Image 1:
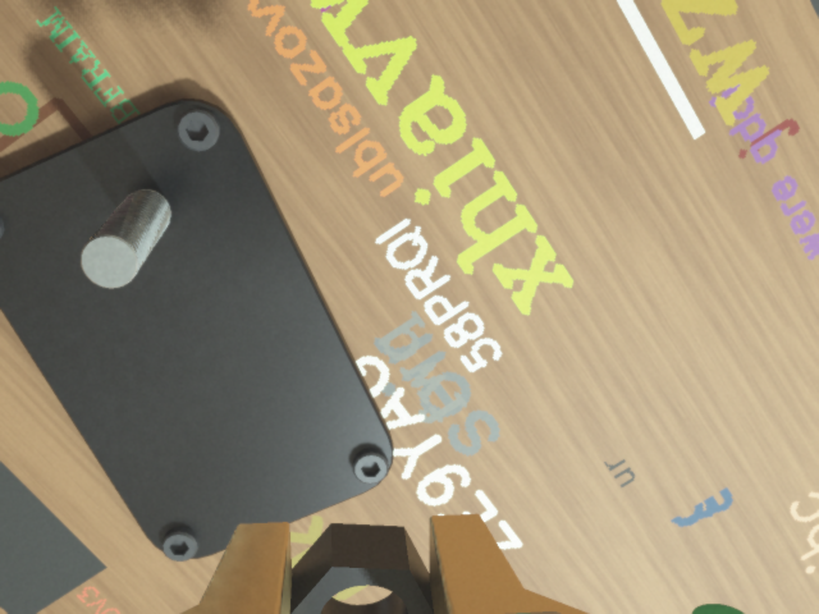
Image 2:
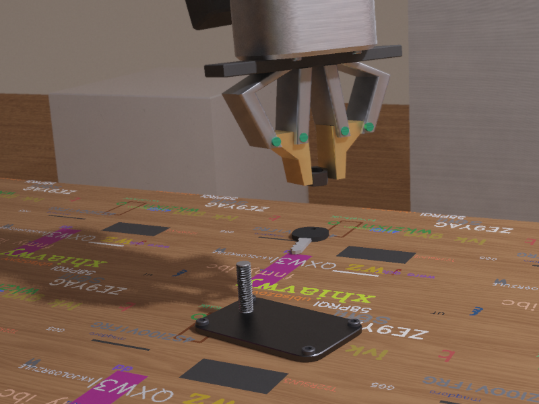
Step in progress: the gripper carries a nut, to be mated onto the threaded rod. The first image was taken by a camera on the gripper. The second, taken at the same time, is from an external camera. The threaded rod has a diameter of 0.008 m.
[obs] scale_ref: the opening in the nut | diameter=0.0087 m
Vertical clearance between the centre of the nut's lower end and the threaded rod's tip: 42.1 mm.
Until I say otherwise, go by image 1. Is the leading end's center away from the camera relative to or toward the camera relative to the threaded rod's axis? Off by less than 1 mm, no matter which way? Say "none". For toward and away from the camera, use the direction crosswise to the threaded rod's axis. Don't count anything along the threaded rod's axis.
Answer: Away

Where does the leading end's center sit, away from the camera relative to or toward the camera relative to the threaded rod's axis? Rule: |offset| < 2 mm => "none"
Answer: Away

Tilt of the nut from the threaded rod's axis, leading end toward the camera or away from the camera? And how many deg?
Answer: Toward, 4°

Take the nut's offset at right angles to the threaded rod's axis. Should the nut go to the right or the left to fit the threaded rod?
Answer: It should go to the left.
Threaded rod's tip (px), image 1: [108, 262]
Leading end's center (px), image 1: [361, 572]
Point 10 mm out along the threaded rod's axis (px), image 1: [90, 286]
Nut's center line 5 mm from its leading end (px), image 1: [363, 607]
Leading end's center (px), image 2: [314, 182]
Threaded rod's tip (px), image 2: [243, 263]
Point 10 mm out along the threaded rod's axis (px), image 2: [242, 245]
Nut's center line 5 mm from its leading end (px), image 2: [314, 173]
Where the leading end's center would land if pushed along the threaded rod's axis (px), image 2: [317, 261]
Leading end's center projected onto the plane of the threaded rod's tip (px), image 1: [354, 393]

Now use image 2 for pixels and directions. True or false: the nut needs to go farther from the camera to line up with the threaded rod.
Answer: True

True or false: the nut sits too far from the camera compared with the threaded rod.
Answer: False
